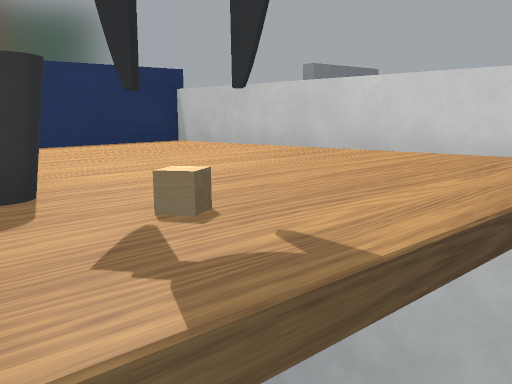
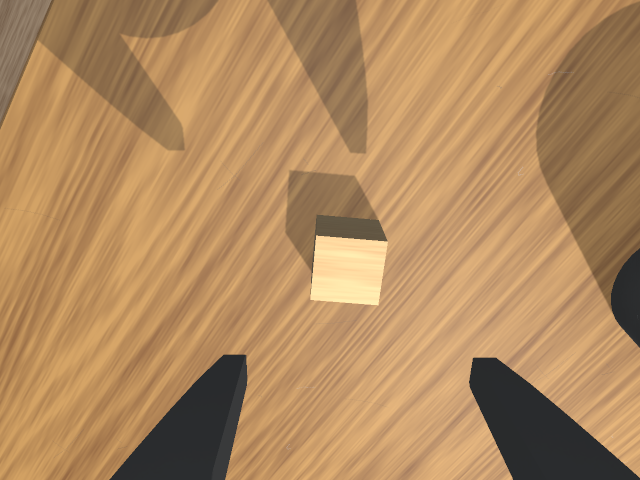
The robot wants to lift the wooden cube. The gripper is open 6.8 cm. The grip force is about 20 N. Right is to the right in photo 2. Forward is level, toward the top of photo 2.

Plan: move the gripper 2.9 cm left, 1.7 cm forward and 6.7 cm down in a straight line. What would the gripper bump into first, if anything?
The wooden cube
